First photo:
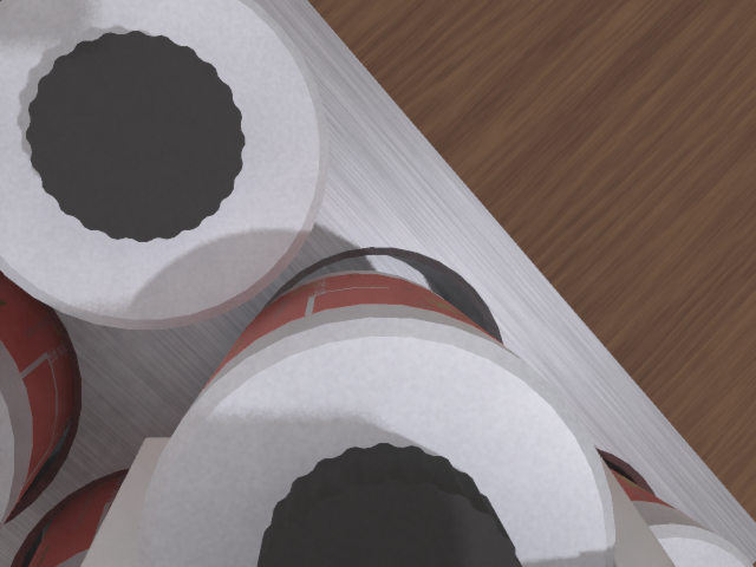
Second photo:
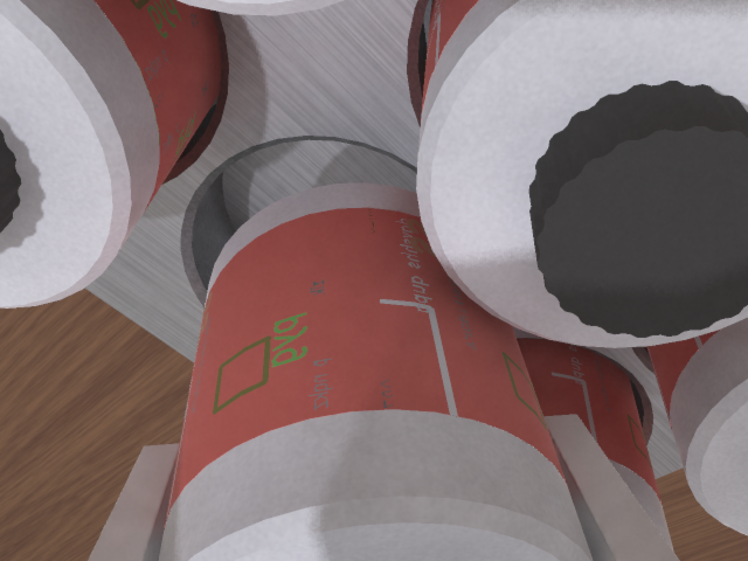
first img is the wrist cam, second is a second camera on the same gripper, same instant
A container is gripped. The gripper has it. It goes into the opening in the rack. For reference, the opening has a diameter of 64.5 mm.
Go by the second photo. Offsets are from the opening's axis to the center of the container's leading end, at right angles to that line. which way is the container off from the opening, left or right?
right
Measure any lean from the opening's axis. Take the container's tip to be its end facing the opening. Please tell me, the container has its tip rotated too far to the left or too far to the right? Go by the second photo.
Too far to the left.
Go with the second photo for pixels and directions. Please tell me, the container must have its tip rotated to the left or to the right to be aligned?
To the right.
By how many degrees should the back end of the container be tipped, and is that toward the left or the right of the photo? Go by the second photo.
9°, toward the left.
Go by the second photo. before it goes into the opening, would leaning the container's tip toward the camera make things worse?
no
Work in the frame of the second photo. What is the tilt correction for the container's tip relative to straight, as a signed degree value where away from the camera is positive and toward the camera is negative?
-3°
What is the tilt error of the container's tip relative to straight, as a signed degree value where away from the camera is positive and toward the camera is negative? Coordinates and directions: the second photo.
+3°
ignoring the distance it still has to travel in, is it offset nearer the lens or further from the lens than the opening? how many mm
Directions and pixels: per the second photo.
nearer the lens, 2.3 mm
